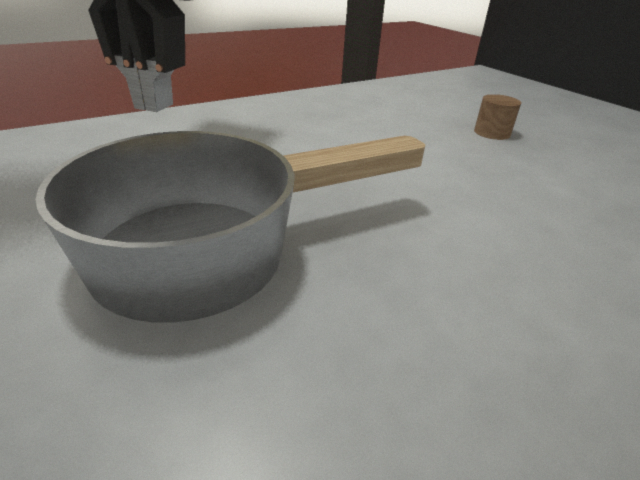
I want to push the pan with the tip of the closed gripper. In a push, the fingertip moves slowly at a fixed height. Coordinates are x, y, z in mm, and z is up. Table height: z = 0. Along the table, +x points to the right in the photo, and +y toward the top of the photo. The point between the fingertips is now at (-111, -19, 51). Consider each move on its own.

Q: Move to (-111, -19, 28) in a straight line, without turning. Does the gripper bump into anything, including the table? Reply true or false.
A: false

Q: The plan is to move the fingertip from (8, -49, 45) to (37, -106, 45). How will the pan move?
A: It slides, and turns clockwise by about 25° (seen from above).

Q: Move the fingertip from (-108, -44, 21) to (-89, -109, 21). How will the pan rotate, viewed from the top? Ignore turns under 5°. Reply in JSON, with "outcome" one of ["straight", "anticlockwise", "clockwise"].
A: {"outcome": "anticlockwise"}

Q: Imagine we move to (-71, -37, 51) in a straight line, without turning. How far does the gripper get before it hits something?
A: All the way

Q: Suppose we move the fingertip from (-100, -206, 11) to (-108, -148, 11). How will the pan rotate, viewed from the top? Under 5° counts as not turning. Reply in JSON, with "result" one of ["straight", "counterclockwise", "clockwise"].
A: {"result": "clockwise"}

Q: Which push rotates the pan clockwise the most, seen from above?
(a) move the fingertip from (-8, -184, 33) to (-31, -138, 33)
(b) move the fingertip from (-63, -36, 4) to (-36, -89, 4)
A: (b)
